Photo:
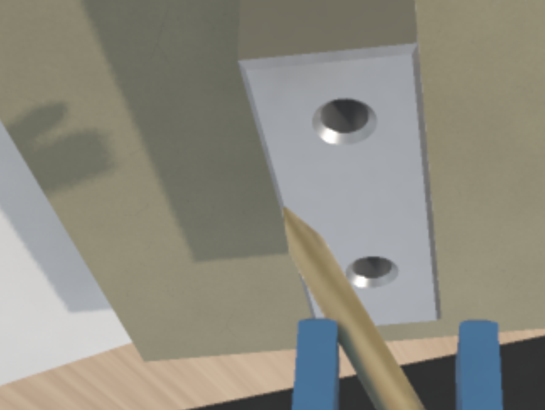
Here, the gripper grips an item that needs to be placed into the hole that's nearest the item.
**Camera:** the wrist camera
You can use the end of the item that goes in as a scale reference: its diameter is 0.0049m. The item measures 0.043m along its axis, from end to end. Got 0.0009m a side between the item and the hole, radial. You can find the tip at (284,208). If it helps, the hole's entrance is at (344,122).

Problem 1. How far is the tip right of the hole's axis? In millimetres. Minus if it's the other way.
-8.2
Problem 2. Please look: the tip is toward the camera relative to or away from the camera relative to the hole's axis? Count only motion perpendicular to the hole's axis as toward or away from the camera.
Away
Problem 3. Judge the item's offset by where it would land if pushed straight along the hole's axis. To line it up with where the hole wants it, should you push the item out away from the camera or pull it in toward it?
Pull in
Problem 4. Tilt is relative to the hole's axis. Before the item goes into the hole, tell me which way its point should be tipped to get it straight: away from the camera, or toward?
Toward
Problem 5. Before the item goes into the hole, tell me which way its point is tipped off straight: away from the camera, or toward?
Away
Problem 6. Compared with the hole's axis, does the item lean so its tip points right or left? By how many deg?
23 deg left
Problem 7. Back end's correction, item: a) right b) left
b
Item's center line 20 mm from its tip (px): (347,317)
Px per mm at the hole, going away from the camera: 5.2
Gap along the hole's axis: 11.5 mm
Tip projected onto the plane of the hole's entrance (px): (285,143)
